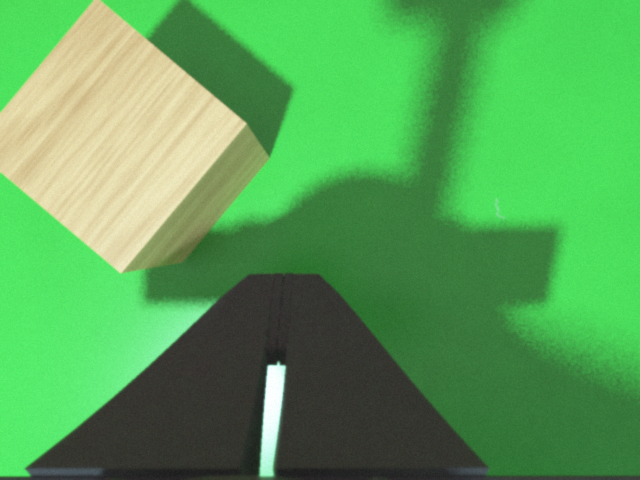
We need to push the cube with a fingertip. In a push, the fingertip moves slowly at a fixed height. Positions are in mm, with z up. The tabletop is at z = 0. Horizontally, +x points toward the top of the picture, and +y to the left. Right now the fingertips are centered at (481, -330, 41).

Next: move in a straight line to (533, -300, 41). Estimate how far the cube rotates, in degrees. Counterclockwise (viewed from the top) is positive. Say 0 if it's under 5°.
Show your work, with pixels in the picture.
The push goes from (284, 280) to (168, 80).
In the picture, it goes mostly up.
The center of mass is at (147, 154). Projected to the push's height, it's at (121, 141).
The push's line passes right of the center of mass.
Pushing up, right of the center of mass, turns it counterclockwise.
Answer: 26

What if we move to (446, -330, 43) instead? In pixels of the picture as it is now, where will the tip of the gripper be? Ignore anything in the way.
(284, 417)
